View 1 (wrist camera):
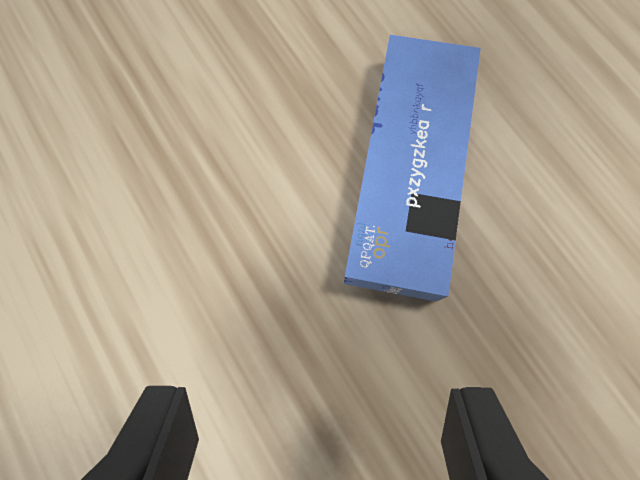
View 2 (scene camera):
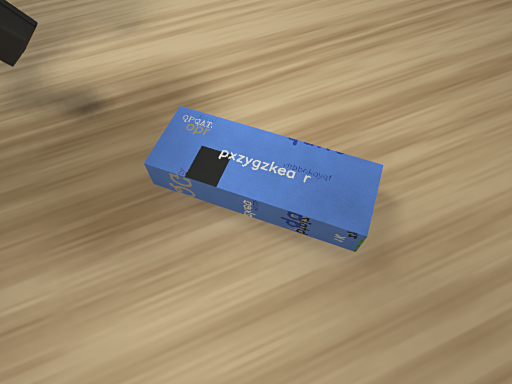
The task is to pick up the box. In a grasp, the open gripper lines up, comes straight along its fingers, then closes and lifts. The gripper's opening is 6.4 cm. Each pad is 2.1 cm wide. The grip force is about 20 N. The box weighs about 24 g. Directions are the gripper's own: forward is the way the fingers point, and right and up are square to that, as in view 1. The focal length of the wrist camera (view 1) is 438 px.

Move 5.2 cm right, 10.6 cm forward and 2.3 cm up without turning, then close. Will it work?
No

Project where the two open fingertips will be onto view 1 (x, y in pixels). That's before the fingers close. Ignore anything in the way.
[369, 168] and [519, 166]
